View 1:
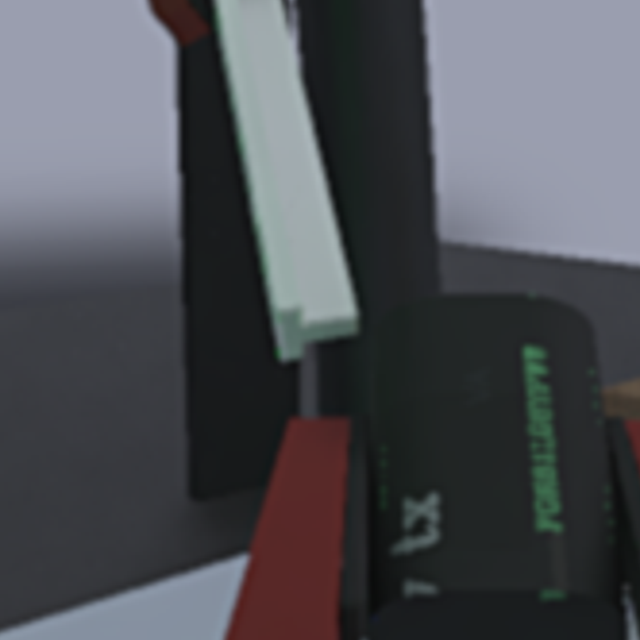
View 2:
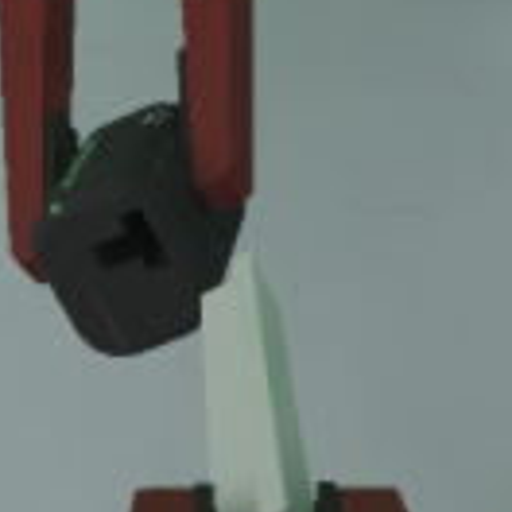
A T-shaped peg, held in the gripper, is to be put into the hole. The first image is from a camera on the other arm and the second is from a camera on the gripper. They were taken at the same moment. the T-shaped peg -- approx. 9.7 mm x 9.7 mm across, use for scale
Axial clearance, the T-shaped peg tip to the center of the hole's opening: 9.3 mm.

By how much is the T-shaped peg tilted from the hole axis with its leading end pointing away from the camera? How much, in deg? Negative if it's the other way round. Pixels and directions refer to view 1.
0
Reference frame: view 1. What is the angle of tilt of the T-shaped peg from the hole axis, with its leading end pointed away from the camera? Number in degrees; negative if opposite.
0
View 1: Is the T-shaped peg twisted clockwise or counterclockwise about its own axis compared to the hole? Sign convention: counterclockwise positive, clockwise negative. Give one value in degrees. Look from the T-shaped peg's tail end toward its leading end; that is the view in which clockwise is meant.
0
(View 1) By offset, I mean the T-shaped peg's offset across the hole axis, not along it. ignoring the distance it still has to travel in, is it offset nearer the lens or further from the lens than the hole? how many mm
further from the lens, 10.0 mm
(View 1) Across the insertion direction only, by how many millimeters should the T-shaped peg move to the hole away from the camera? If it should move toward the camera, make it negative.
-10.0 mm
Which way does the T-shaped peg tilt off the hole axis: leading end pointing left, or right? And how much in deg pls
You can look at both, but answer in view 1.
12 degrees right
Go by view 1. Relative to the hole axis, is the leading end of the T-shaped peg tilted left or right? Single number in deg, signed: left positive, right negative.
-12
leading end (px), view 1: (318, 332)
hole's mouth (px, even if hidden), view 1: (451, 341)
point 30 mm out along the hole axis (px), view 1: (445, 158)
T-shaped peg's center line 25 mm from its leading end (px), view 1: (288, 189)
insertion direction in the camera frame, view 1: [-0.02, 0.65, -0.76]
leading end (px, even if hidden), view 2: (235, 290)
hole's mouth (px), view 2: (126, 247)
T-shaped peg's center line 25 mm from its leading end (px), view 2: (242, 357)
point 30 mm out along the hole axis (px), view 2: (83, 338)
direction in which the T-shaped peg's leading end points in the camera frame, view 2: [0.00, -0.28, 0.96]
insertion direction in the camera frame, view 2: [0.18, -0.37, 0.91]
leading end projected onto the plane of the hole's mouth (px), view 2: (243, 263)
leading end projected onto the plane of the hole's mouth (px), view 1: (315, 393)
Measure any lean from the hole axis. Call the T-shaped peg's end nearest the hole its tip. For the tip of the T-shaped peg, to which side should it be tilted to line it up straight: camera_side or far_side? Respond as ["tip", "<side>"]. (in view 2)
["tip", "camera_side"]
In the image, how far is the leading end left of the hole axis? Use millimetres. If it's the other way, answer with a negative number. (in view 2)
-18.0
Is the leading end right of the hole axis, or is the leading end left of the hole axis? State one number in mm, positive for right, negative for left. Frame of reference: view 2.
18.0
